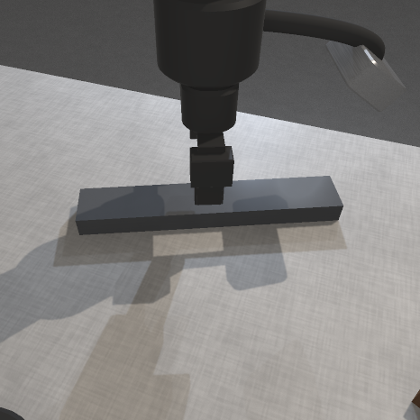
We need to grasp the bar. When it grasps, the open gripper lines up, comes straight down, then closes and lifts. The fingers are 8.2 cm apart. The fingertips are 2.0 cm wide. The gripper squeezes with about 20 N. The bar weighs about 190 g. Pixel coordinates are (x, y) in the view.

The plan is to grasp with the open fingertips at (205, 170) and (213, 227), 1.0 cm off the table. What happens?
It's held firmly, and lifts cleanly.
